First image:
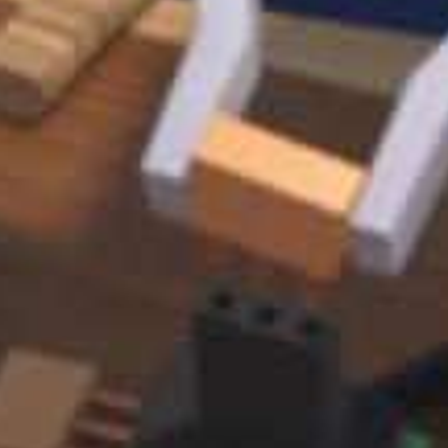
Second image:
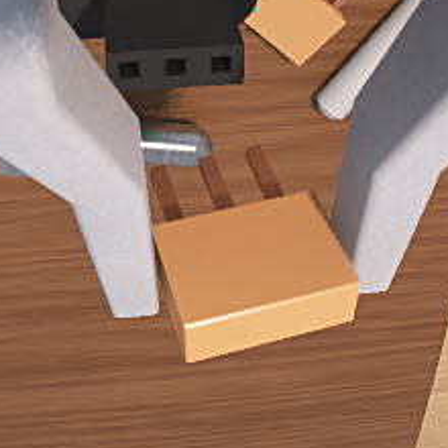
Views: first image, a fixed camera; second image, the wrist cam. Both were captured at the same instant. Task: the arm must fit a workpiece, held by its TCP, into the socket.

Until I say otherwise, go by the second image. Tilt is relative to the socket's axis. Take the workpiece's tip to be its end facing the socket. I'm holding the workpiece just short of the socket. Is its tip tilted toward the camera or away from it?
Toward the camera.
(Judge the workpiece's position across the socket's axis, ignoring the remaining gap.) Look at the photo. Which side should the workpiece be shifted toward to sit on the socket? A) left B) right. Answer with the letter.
A
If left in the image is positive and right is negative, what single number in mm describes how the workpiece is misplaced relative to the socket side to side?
-3 mm
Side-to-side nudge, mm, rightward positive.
-3 mm
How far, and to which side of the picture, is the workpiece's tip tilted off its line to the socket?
10° to the left
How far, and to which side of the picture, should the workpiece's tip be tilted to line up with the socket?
10° to the right
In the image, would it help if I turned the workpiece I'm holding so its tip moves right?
Yes
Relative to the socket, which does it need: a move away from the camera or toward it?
toward
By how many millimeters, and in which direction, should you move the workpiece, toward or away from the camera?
9 mm toward the camera
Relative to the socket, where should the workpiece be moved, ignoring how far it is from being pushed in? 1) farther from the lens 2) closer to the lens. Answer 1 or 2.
2
